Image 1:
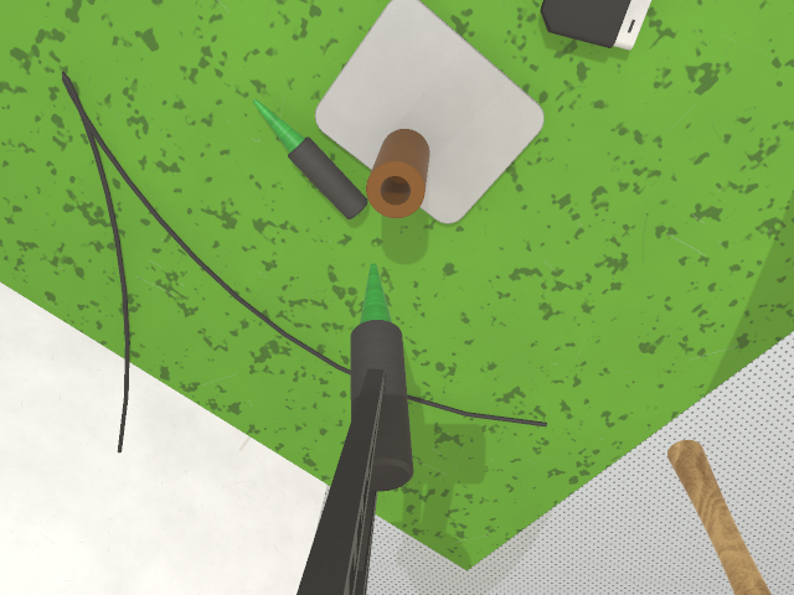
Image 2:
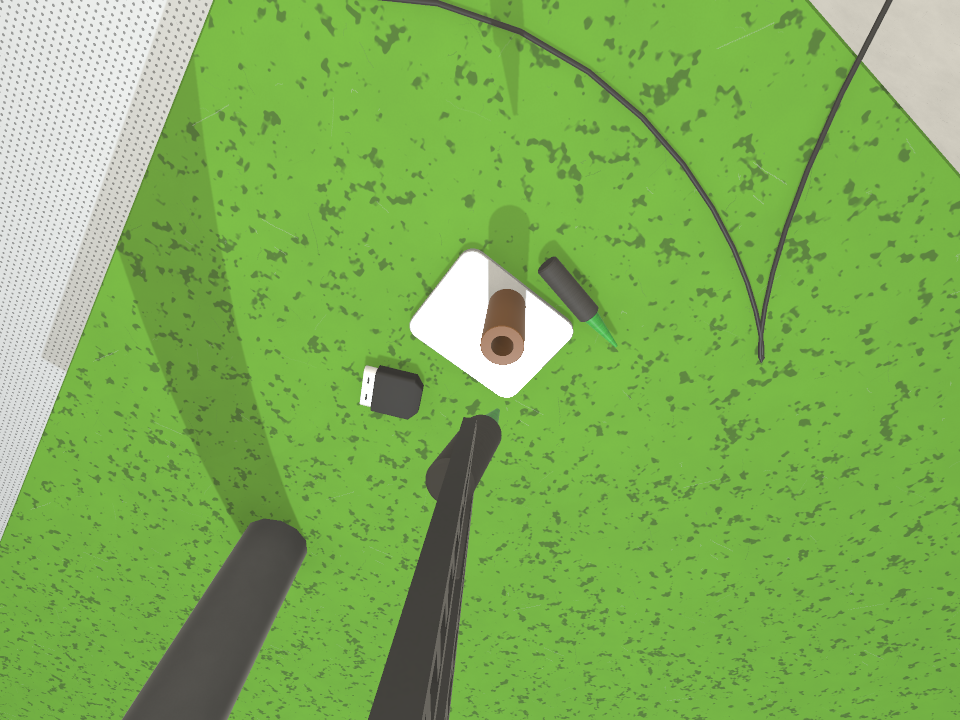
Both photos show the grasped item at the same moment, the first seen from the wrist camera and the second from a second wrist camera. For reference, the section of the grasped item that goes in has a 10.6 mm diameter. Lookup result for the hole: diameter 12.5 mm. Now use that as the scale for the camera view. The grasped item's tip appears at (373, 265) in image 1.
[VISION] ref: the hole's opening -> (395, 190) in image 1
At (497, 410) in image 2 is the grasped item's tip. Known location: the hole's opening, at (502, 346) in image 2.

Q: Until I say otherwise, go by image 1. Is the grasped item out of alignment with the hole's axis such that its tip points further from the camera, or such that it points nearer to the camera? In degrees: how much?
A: Nearer, 15°
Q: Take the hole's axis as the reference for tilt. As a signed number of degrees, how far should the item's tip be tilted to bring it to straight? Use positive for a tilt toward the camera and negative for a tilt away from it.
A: -15°
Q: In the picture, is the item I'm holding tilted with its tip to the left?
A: Yes
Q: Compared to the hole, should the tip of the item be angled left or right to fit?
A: Right.
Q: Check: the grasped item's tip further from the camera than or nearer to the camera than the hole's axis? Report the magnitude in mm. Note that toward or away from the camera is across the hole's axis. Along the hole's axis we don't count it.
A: Further, 3 mm
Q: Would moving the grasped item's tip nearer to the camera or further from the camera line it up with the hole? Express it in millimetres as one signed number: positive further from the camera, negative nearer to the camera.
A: -3
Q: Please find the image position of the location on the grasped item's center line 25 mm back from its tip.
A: (375, 323)
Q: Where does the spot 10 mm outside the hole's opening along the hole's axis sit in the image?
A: (393, 198)
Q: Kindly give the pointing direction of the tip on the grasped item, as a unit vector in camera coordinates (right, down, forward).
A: [-0.05, -0.71, 0.71]
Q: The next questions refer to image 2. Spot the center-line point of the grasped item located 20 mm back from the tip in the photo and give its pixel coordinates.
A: (487, 425)
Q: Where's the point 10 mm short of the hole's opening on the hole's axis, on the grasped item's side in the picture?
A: (501, 354)
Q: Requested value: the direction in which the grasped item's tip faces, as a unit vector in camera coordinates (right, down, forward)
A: [0.21, -0.18, 0.96]
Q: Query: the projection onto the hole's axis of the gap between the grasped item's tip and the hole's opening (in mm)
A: 67 mm
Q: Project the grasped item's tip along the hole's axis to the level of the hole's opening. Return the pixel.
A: (505, 341)
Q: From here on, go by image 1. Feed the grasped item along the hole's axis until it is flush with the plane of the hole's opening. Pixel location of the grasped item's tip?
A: (391, 196)
